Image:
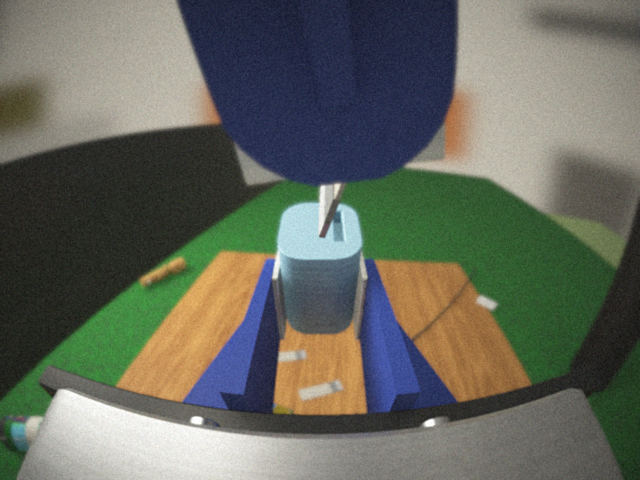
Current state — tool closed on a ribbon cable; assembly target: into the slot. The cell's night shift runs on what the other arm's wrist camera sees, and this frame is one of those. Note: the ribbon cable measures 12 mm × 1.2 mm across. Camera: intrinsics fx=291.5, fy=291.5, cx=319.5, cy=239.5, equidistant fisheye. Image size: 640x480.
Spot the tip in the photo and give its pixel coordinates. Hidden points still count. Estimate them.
(322, 211)

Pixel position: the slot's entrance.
(338, 224)

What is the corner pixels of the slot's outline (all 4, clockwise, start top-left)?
(332, 210), (341, 210), (344, 240), (334, 240)

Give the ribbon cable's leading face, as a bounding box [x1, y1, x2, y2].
[318, 188, 326, 238]

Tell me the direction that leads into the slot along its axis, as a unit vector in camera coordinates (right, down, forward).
[0.00, 0.79, 0.61]

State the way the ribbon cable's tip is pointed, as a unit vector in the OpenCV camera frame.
[-0.22, 0.56, 0.80]

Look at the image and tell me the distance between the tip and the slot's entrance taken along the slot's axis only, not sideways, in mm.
12.6 mm

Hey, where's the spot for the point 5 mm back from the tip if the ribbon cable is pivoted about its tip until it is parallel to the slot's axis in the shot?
(322, 188)

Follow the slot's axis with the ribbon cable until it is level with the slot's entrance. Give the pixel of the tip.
(322, 262)

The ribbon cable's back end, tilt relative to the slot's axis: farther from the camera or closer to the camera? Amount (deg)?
closer, 17°

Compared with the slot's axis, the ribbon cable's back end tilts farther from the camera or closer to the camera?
closer

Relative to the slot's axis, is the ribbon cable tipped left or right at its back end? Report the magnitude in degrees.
right, 14°

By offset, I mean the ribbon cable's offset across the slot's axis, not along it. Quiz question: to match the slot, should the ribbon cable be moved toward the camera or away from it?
Away from it
